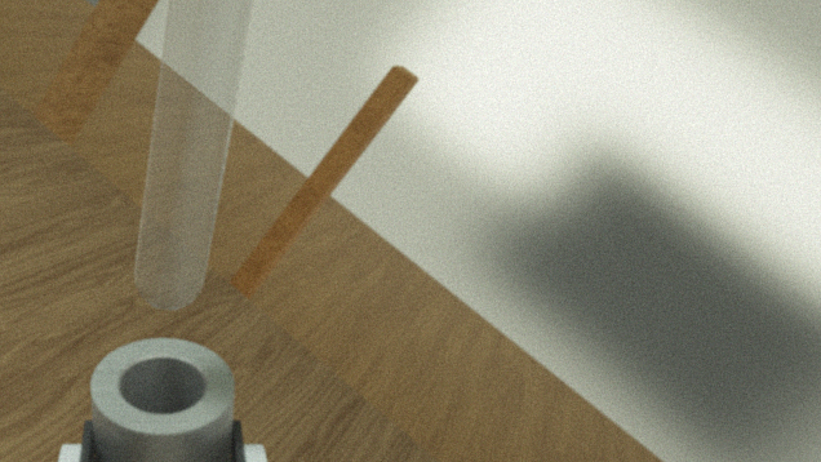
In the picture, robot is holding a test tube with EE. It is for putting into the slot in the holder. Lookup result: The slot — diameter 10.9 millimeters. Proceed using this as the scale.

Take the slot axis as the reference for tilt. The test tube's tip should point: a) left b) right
b

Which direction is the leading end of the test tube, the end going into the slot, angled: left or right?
left

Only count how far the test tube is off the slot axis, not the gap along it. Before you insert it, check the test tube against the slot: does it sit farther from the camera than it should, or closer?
Farther

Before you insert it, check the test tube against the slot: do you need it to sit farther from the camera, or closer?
Closer
